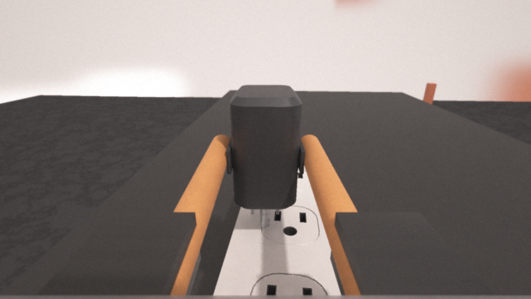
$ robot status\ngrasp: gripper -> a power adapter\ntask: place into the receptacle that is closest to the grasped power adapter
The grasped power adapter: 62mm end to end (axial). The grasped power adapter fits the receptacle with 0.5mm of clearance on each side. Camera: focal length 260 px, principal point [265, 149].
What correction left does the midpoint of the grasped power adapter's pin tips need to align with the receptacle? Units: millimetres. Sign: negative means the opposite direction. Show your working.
Tip at [265, 217], receptacle at [290, 223]
Gap along the axis ≈ 1.5 mm
Pushed straight in, it lands at [265, 219]
Its miss has a component of 25.2 px left
Scale that way ≈ 2.02 px/mm
Offset = 25.2 / 2.02 = 12.5 mm
Answer: -12.5
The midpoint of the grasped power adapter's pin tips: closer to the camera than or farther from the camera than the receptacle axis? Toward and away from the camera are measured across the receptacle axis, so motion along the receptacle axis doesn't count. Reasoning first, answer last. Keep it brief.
Tip at [265, 217], receptacle at [290, 223]
Gap along the axis ≈ 1.5 mm
Pushed straight in, it lands at [265, 219]
Its miss has a component of 2.2 px farther from the camera
Scale that way ≈ 1.28 px/mm
Offset = 2.2 / 1.28 = 1.7 mm
Answer: farther
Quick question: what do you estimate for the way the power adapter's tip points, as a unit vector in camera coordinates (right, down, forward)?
[-0.01, 0.92, 0.38]
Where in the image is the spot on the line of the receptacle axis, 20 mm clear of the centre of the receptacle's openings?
[291, 187]
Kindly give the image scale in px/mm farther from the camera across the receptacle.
1.3
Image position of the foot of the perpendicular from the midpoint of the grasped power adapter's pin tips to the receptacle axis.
[290, 220]
